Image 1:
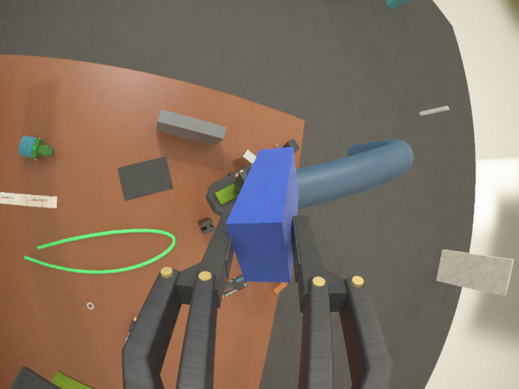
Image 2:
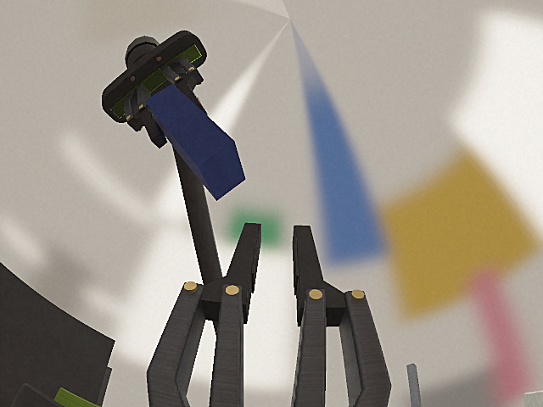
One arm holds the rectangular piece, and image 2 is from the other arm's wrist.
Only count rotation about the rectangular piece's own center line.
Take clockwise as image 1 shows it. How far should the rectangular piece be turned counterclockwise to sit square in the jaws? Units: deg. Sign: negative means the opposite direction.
-11

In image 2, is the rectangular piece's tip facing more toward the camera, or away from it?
Toward
